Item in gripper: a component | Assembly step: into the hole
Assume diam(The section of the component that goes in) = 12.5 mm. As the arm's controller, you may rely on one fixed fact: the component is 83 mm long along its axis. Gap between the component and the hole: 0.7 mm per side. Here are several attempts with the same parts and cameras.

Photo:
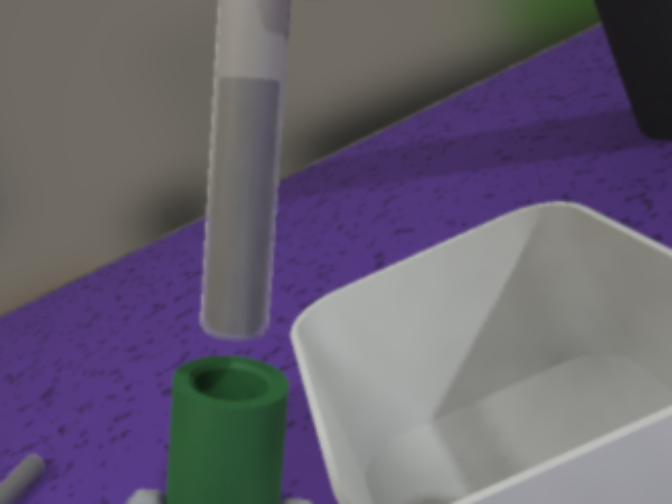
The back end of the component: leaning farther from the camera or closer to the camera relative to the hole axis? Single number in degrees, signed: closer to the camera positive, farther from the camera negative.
0
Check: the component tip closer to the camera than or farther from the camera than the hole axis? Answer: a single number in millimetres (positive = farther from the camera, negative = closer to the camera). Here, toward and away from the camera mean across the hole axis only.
0
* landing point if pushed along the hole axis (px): (230,380)

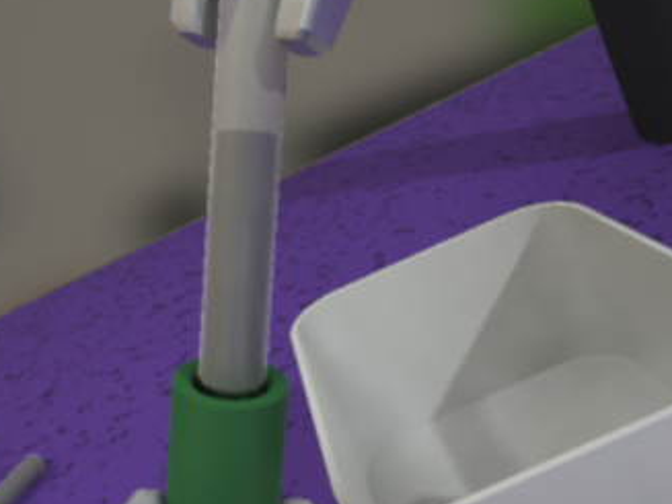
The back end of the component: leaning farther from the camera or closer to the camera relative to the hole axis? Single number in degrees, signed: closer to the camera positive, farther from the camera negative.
0
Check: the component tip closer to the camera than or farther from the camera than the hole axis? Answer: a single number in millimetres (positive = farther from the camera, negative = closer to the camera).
0
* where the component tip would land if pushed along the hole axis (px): (231,380)

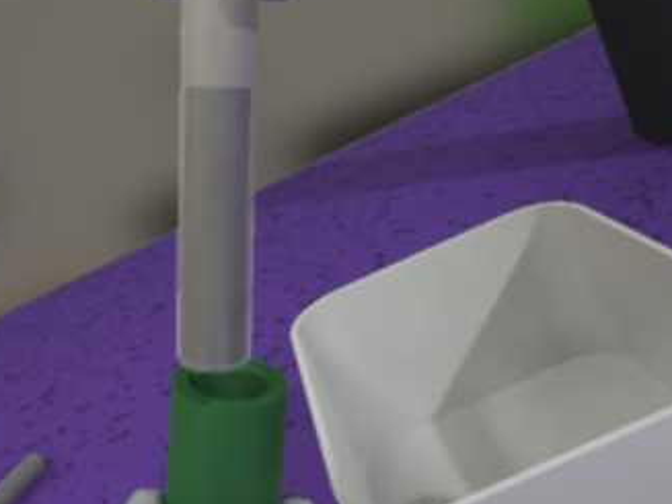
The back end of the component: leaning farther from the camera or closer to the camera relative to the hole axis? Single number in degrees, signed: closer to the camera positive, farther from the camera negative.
-4
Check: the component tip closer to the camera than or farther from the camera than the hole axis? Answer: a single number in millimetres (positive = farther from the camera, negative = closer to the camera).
-12
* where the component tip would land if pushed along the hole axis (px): (210,411)

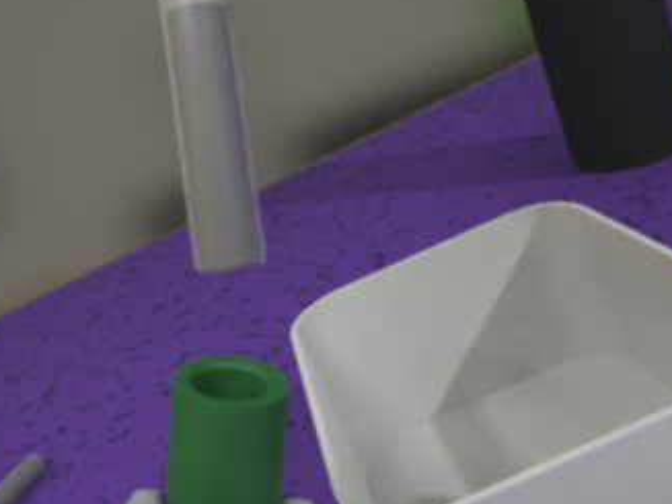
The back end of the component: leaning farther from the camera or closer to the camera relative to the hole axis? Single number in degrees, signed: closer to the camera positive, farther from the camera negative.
-13
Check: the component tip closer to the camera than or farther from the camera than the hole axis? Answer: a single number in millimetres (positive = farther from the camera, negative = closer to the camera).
-6
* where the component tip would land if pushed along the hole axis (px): (223,396)

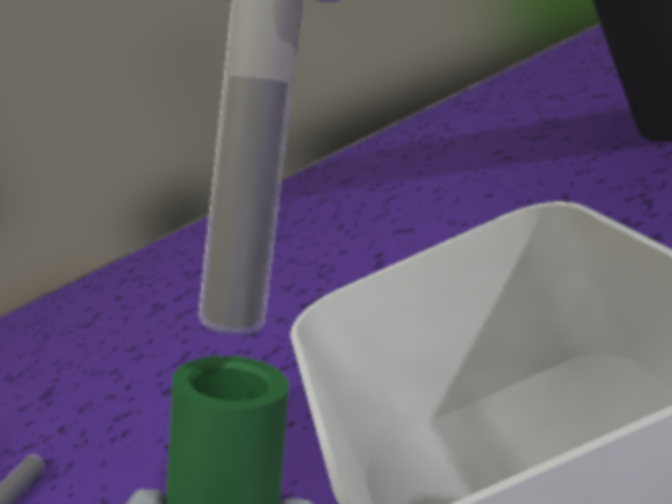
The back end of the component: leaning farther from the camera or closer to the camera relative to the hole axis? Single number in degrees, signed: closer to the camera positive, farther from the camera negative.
1
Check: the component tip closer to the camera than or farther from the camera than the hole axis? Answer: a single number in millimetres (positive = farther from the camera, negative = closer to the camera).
3
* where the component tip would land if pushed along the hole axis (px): (228,371)

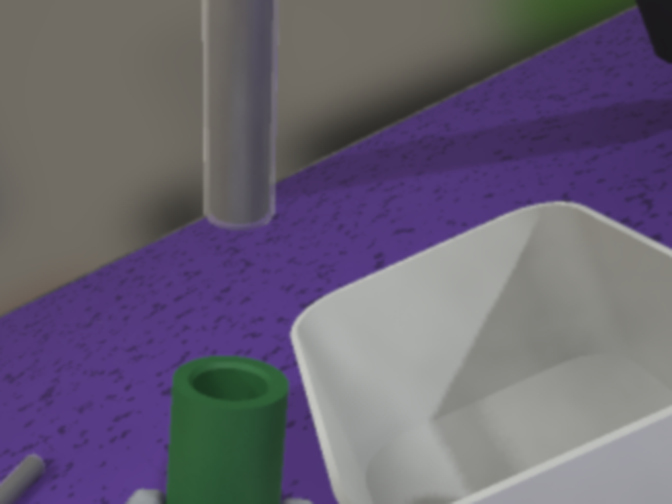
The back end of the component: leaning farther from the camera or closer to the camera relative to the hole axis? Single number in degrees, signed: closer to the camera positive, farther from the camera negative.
11
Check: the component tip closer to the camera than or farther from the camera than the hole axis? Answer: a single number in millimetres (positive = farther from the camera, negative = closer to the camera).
0
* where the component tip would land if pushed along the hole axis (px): (228,381)

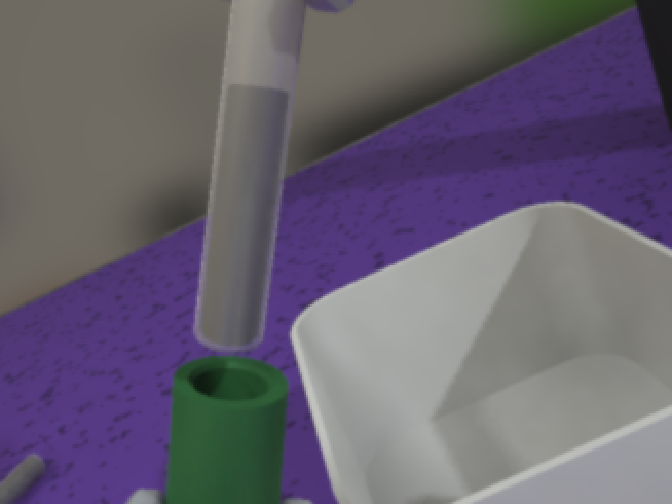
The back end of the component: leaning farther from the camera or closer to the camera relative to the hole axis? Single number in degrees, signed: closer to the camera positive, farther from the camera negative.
2
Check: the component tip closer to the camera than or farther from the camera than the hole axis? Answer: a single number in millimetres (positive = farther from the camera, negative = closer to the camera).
-2
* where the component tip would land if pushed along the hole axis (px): (224,383)

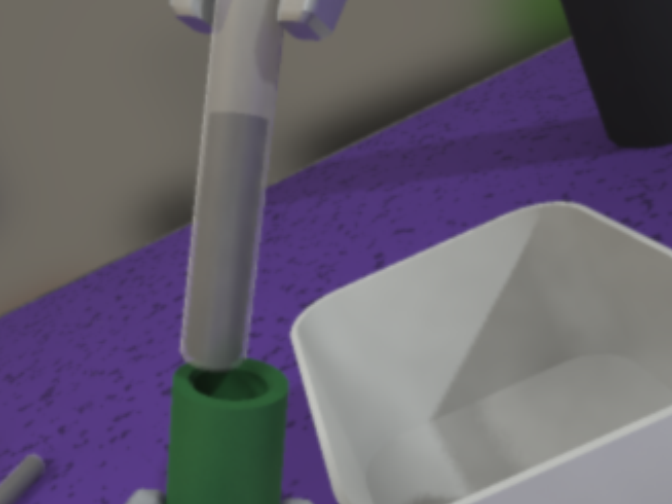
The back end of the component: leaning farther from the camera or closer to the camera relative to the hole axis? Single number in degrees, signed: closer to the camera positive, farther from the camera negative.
2
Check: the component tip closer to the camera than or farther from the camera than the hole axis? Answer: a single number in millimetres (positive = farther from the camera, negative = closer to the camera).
3
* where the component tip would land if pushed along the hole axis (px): (211,372)
